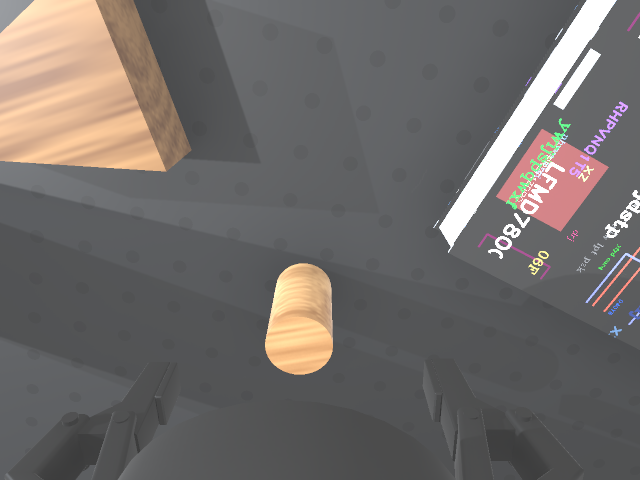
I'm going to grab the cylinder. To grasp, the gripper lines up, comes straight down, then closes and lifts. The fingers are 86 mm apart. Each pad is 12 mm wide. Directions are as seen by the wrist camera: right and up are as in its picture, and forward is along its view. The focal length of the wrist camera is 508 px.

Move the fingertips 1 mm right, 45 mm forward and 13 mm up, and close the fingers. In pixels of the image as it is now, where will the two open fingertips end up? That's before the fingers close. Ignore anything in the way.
(211, 319) and (405, 316)

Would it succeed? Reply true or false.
true
